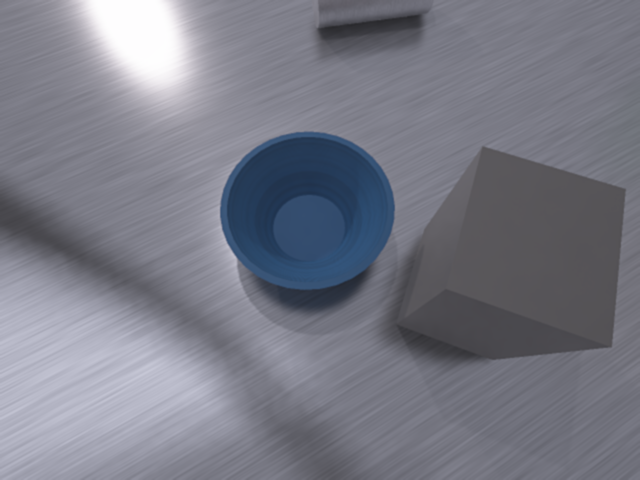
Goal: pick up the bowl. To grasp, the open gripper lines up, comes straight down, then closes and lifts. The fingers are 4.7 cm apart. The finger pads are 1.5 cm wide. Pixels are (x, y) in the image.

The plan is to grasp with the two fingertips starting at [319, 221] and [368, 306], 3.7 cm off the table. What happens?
The fingers miss it, and close on air.
